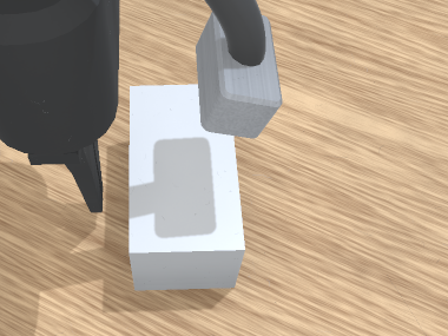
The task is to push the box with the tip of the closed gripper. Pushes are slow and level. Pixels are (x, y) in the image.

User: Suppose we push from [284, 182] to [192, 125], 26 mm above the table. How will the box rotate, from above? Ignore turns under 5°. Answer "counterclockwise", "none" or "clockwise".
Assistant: counterclockwise
